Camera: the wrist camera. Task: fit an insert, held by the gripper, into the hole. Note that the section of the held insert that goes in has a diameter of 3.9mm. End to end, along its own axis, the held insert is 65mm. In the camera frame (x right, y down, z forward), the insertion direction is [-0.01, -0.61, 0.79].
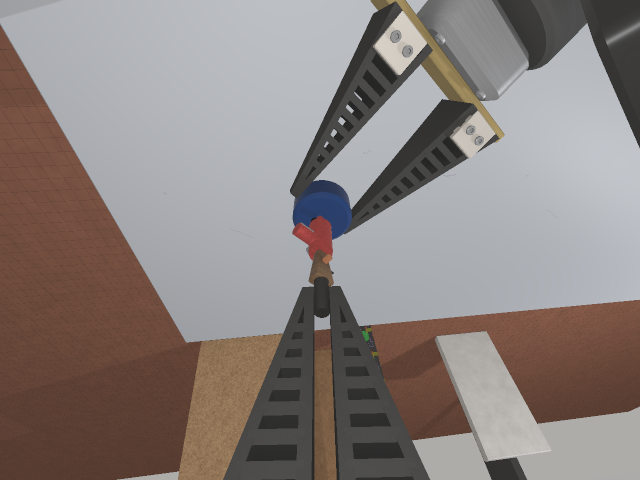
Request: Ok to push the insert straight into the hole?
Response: Not yet. Move the insert 0.3 cm left and 0.2 cm farther from the camera. Then guide it straight in.
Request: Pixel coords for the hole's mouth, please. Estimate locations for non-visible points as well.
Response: [315, 220]
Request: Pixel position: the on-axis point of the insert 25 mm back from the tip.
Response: [320, 247]
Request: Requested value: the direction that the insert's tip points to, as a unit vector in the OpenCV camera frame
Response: [-0.01, -0.61, 0.79]
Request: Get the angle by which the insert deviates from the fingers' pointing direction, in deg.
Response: 0
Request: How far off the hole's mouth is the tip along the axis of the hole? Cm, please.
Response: 0.1 cm
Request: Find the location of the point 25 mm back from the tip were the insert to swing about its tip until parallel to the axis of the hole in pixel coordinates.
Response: [320, 247]
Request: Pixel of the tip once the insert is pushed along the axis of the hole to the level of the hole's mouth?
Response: [319, 217]
